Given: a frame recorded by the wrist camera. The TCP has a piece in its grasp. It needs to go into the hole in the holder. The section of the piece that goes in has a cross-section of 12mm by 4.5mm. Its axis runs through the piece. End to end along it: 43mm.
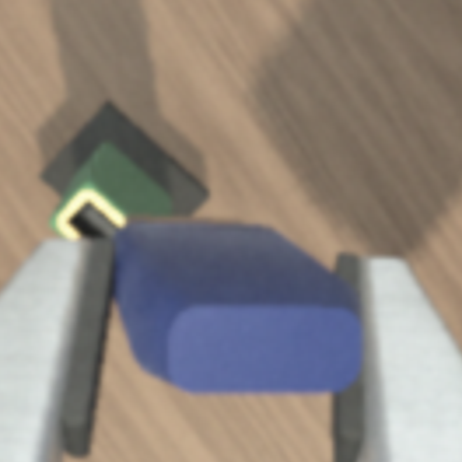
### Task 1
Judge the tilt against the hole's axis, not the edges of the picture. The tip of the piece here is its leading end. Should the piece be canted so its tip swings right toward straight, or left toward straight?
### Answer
Right
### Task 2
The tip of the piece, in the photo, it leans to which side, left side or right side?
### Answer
left
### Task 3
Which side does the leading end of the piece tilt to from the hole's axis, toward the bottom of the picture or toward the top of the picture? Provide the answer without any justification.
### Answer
down
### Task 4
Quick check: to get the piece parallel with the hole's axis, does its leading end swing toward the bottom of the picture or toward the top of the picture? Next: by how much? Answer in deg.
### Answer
3 degrees up
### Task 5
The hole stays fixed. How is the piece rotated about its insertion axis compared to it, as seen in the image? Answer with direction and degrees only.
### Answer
counterclockwise 39 degrees
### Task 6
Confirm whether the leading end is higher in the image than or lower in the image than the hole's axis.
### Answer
higher
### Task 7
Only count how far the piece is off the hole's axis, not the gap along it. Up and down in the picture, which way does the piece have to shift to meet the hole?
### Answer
Down
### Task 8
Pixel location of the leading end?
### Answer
[180, 238]
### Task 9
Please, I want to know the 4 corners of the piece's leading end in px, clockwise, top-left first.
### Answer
[122, 214], [240, 218], [237, 262], [119, 259]
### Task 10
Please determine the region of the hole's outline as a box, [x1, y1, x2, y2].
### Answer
[62, 195, 154, 281]
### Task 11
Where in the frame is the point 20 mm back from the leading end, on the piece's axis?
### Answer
[211, 278]
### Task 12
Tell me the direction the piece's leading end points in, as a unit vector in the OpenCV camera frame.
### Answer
[-0.23, -0.02, 0.97]
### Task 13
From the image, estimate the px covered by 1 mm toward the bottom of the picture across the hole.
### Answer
7.1
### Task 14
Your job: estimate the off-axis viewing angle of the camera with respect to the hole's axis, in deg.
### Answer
13
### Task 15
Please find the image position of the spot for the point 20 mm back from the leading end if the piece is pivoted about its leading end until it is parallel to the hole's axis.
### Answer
[180, 291]
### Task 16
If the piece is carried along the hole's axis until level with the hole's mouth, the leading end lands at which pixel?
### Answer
[181, 173]
